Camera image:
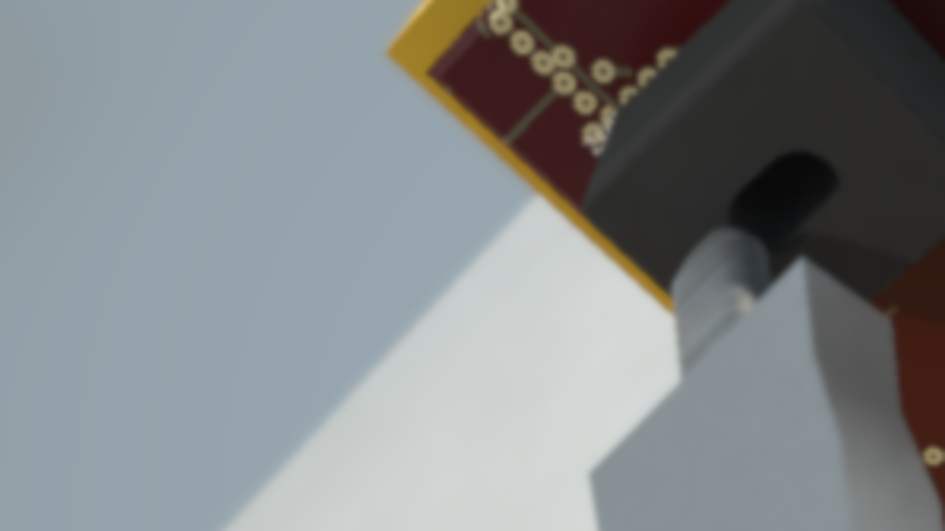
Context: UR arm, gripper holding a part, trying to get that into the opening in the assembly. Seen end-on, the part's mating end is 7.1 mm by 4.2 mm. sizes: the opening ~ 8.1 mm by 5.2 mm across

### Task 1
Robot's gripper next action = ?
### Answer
Swing the part's tail end 9.7° left and 6.1° towards the camera, pivoting on its leading end. Roll it 4.1° clockwise, as seen from its tail end. Shift the part 3.7 mm right and 4.0 mm towards the camera. Then guide it straight in.
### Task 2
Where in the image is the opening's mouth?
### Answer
(784, 203)
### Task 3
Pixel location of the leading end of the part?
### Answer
(716, 256)
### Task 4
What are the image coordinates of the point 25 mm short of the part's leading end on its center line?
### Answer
(750, 506)
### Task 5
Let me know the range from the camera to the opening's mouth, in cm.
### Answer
10.9 cm
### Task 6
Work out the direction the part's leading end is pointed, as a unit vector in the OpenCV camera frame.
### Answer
[-0.12, -0.65, 0.75]
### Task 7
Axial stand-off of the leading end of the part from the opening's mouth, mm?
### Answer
0.9 mm
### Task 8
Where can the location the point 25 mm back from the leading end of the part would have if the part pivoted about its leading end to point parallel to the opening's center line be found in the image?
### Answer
(677, 458)
